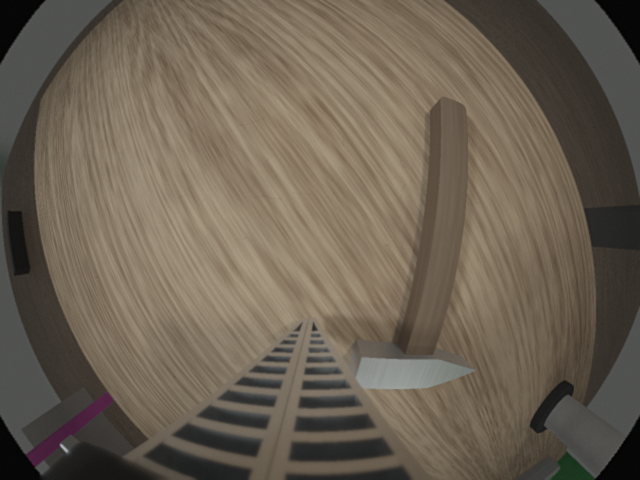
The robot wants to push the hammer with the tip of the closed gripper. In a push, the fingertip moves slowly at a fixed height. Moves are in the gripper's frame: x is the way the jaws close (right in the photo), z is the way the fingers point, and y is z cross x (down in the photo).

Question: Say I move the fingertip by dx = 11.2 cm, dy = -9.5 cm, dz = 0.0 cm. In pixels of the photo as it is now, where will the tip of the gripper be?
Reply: (473, 169)

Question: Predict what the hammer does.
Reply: It slides, and turns clockwise by about 15° (seen from above).
